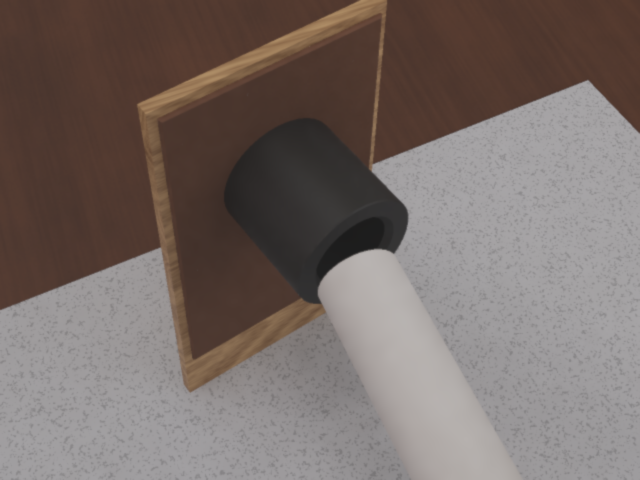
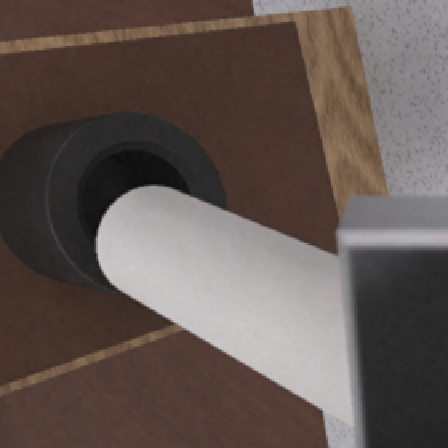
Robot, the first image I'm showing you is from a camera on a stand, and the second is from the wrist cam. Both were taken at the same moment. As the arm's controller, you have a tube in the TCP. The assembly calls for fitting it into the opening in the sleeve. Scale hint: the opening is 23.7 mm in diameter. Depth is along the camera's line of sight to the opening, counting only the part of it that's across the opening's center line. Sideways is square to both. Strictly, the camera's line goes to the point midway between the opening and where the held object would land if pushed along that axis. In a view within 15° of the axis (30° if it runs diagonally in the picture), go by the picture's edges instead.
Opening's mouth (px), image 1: (354, 253)
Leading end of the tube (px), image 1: (357, 278)
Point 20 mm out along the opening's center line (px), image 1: (399, 302)
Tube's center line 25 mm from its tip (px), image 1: (398, 353)
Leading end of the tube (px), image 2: (153, 243)
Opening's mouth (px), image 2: (144, 207)
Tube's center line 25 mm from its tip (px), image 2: (221, 276)
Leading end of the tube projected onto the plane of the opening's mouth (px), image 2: (134, 241)
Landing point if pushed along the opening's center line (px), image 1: (337, 255)

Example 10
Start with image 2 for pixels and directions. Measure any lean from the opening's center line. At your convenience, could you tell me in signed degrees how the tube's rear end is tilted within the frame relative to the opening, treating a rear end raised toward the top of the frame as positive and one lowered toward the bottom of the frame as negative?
-12°

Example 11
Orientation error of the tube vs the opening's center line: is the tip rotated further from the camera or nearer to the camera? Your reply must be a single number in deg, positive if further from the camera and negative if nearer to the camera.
-5

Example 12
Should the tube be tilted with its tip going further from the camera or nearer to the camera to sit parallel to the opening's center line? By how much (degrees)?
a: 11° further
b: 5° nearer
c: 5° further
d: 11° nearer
c

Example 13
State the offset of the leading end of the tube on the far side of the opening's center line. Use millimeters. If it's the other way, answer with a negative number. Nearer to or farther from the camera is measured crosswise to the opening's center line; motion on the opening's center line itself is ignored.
-2.1

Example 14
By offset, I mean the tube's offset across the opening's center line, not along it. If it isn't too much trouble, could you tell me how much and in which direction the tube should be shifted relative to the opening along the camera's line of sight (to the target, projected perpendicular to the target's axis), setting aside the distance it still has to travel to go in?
2.1 mm away from the camera

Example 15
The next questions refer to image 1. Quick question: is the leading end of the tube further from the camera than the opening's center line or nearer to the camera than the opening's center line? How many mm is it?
6.4 mm nearer

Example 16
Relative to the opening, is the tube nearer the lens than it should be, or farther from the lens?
Nearer
